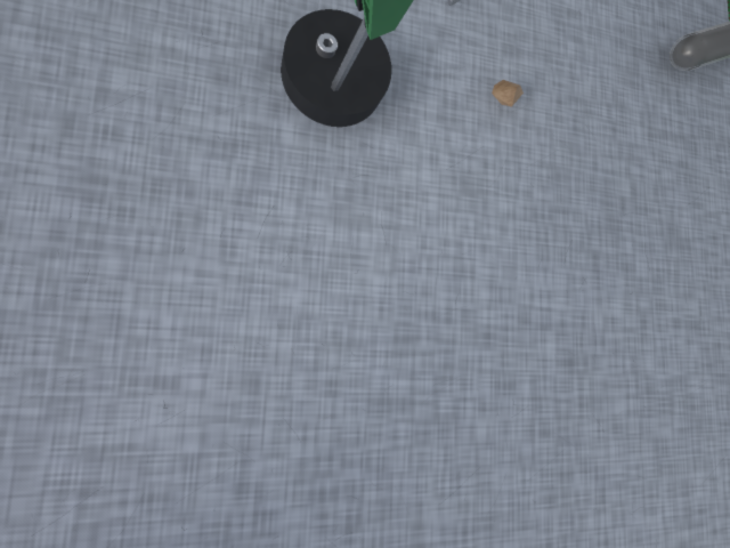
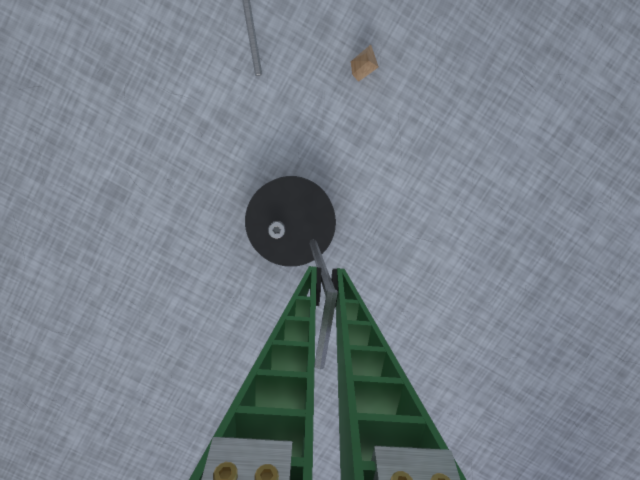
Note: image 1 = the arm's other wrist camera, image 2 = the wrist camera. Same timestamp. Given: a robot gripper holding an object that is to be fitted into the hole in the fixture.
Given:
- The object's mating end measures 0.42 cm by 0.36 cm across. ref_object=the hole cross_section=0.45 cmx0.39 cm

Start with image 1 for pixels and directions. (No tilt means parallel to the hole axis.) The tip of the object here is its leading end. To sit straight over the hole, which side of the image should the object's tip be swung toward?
Right
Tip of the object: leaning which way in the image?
Left
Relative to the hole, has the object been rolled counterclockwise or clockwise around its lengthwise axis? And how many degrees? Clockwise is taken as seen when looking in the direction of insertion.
Unclear from this view: probably between 5° clockwise and 27° counterclockwise. A closer look or another angle would help.
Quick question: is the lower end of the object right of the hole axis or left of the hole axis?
Right
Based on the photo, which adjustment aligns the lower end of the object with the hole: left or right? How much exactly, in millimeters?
Left, 9.8 mm
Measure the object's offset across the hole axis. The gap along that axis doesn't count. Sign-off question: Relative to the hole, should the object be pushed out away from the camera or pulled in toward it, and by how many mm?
Out away from the camera, 19.4 mm
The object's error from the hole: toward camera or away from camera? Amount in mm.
Toward camera, 19.4 mm.
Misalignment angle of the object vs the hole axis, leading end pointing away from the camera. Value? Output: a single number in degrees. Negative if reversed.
5
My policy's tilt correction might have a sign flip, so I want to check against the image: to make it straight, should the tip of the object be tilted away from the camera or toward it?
The tip should be tilted toward the camera.
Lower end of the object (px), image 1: (334, 87)
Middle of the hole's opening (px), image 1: (327, 42)
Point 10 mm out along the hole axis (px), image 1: (332, 28)
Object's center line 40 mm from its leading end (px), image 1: (358, 41)
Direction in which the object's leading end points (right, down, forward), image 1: [-0.29, 0.03, 0.96]
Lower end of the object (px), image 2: (312, 242)
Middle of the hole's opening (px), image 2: (276, 230)
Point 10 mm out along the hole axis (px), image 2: (274, 233)
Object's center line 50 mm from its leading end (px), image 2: (322, 269)
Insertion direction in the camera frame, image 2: [-0.02, -0.19, 0.98]
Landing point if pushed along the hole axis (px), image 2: (312, 242)
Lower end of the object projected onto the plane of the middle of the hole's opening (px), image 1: (334, 87)
